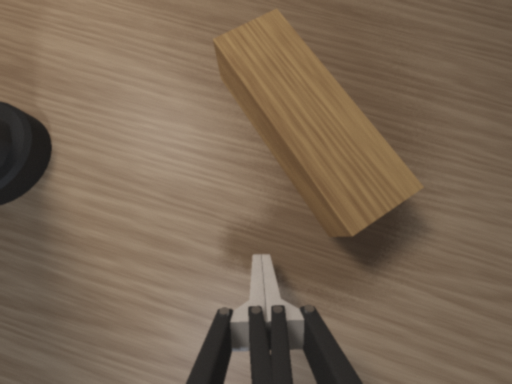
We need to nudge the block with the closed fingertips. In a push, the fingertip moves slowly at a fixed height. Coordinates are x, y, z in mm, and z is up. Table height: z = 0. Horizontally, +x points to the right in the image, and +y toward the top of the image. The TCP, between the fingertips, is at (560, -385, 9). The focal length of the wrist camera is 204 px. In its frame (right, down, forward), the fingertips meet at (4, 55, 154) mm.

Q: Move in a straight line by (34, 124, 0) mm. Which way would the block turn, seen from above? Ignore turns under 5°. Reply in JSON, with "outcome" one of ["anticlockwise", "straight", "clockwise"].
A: {"outcome": "straight"}

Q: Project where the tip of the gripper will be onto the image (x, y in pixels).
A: (298, 118)

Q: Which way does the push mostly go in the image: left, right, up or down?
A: up

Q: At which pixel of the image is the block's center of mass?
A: (302, 122)
